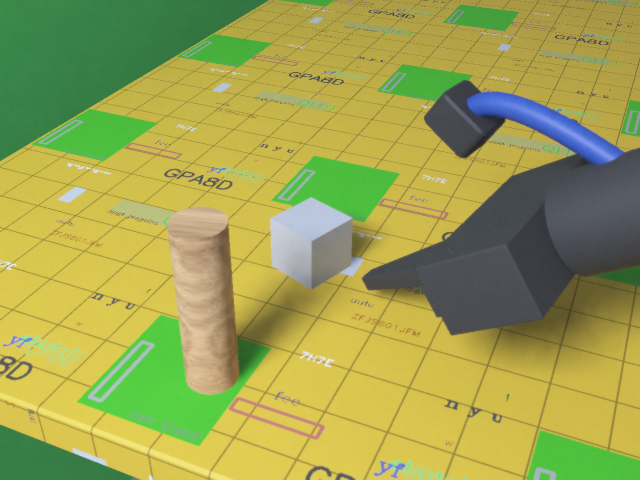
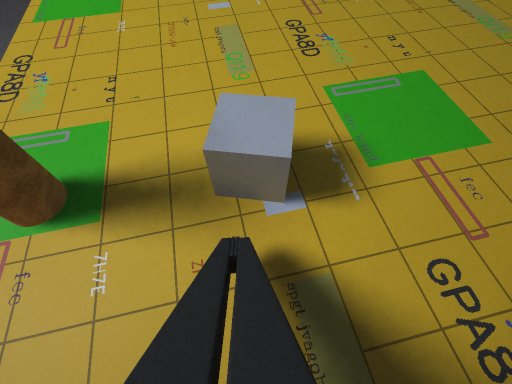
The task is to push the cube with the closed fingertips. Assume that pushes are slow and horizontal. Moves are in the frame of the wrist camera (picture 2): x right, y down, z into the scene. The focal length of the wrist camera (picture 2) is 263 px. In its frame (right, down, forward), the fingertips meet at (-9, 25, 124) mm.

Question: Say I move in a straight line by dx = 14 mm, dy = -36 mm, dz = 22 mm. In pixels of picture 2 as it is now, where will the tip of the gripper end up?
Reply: (263, 172)

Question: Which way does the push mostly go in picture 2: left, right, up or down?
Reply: up

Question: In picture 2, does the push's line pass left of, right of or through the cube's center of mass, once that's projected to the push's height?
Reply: Right of it

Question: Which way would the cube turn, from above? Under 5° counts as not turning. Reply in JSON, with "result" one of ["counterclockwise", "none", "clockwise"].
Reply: {"result": "counterclockwise"}

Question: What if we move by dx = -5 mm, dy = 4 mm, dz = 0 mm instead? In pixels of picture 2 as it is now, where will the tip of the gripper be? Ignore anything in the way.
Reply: (224, 254)
